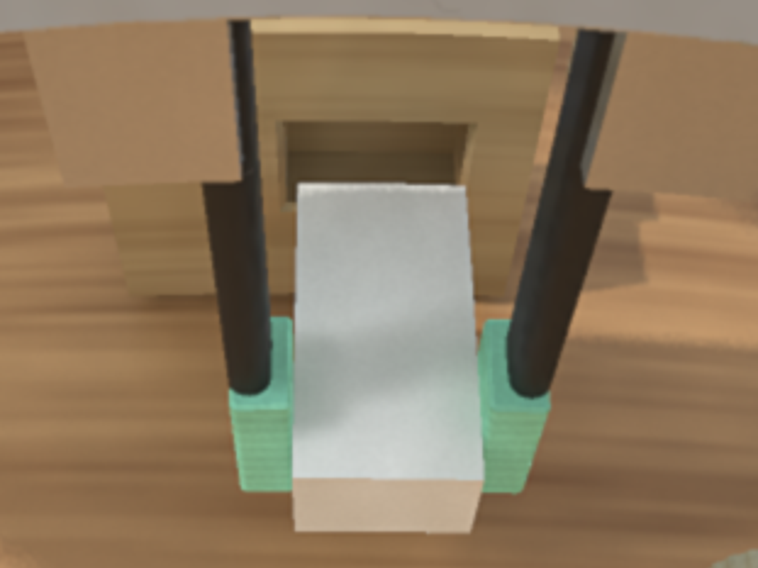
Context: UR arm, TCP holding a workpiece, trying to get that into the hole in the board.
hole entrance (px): x=374, y=168
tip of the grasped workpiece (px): x=379, y=218
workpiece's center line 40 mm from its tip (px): x=384, y=466
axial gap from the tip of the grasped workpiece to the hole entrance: 9 mm
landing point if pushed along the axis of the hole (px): x=378, y=169
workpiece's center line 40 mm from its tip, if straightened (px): x=386, y=466

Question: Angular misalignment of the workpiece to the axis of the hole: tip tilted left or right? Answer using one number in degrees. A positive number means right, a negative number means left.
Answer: +0.3

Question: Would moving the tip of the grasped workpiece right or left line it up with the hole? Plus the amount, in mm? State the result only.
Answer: left, 1 mm

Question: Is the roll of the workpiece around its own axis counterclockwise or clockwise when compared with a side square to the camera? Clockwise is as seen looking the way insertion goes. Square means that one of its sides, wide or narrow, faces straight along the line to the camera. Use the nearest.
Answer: clockwise
